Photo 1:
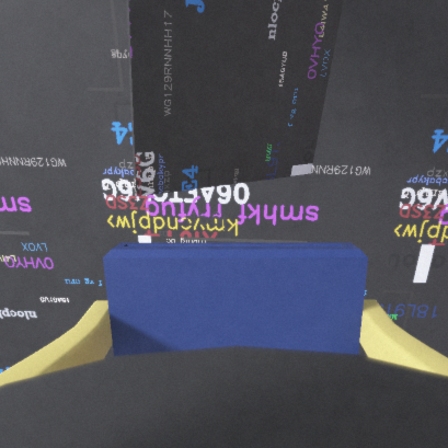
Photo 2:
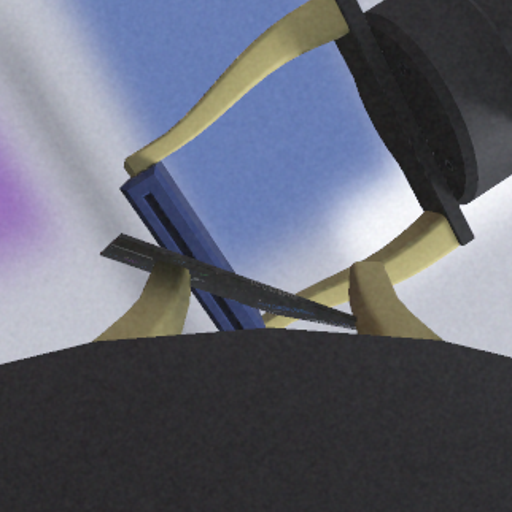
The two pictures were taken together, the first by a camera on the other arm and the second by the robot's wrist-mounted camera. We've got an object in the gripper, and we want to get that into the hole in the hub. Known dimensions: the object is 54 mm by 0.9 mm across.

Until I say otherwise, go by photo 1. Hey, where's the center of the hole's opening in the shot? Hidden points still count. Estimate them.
[233, 245]

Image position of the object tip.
[233, 183]

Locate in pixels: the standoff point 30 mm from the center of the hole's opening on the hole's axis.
[232, 119]

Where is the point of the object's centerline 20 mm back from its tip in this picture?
[241, 96]

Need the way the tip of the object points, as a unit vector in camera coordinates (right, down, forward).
[-0.11, 0.81, 0.58]

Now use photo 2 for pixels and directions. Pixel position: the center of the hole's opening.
[197, 269]

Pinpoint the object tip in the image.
[190, 284]

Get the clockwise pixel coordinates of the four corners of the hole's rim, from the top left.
[143, 197], [149, 193], [246, 335], [241, 338]

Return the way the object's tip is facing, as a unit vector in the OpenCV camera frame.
[-0.33, -0.06, 0.94]

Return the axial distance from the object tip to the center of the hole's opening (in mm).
15.2

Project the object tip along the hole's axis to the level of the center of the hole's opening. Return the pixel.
[190, 273]

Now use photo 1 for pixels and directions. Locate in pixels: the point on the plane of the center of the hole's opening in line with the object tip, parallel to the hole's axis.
[234, 243]

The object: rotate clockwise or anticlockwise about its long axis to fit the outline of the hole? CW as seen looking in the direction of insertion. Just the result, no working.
clockwise

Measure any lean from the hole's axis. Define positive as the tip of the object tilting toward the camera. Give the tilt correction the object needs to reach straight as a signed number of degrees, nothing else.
15.1

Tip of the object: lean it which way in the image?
Right

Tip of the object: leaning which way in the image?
Left

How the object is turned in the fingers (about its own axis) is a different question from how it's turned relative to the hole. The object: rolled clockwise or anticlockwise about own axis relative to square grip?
clockwise

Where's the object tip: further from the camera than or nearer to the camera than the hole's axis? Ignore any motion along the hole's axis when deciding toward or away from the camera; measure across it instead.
further

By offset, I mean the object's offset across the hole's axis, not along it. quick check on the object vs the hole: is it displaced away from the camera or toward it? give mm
away from the camera, 2.6 mm

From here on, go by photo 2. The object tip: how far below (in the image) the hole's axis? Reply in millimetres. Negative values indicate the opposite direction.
1.2

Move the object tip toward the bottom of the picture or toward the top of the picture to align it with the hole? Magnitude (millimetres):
1.2 mm up
